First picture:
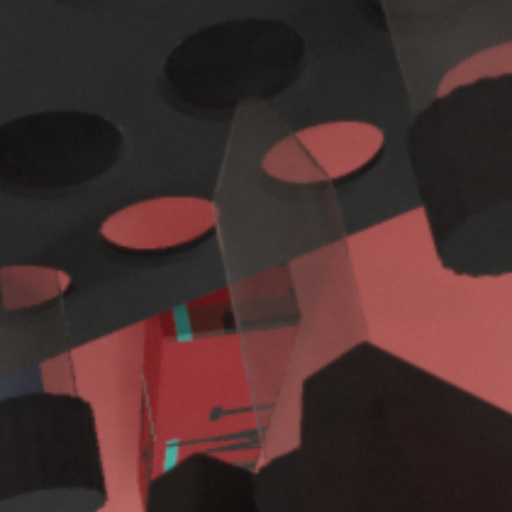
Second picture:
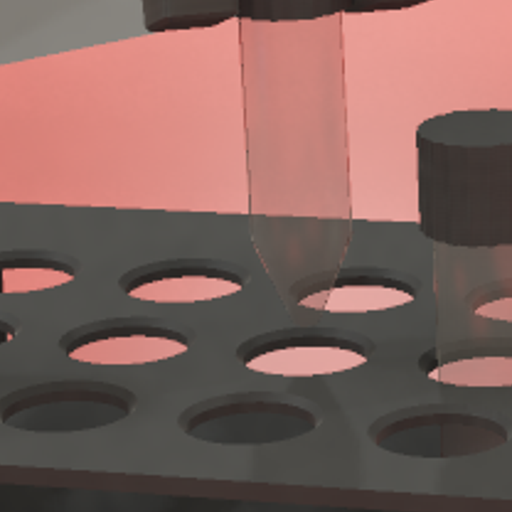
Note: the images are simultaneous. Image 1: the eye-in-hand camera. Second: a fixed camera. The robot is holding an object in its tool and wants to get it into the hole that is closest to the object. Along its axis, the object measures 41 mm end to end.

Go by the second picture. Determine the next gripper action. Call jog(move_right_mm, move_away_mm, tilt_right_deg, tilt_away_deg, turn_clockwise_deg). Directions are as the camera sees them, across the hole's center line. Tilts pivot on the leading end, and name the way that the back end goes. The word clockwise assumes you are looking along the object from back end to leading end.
jog(-0.2, 0.6, 0, 0, 0)
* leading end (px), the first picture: (252, 104)
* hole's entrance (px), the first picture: (238, 72)
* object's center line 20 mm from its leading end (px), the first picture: (301, 322)
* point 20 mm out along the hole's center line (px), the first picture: (288, 286)
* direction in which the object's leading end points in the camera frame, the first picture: [-0.22, -0.91, 0.35]
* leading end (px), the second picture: (306, 322)
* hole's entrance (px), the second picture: (305, 350)
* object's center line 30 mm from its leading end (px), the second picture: (290, 21)
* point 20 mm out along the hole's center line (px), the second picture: (296, 152)
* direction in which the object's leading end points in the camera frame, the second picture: [0.05, 0.96, 0.28]
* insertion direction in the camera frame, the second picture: [0.05, 0.96, 0.29]
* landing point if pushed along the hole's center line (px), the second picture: (307, 352)
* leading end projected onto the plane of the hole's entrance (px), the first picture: (244, 74)

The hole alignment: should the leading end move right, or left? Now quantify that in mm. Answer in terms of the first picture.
left, 0.5 mm
